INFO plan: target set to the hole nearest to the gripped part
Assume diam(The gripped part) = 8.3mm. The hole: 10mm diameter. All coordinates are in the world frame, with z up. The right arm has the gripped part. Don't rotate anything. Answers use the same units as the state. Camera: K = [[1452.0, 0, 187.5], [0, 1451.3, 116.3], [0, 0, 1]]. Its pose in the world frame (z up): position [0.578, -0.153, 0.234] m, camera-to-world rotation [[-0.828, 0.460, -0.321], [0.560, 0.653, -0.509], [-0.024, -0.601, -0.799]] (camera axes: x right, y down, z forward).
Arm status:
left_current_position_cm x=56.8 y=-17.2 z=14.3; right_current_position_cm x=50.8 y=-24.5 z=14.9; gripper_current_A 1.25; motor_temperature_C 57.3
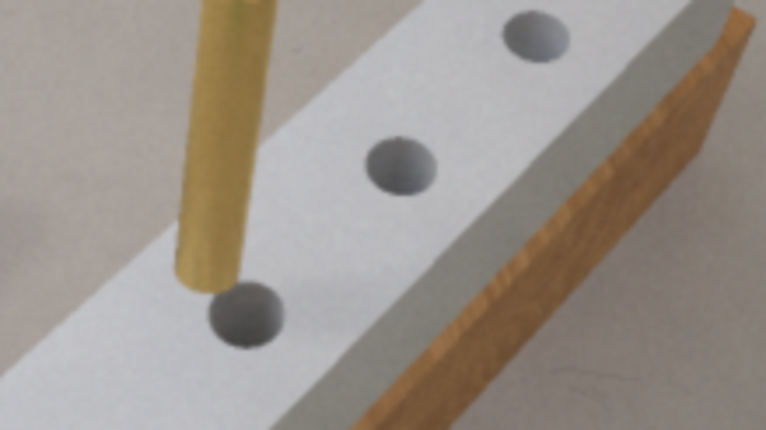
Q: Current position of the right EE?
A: x=50.8 y=-24.5 z=14.9

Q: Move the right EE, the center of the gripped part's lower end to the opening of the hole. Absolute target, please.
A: x=50.4 y=-24.1 z=14.0

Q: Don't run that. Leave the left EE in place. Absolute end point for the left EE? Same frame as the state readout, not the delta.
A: x=56.8 y=-17.2 z=14.3

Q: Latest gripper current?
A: 1.25 A
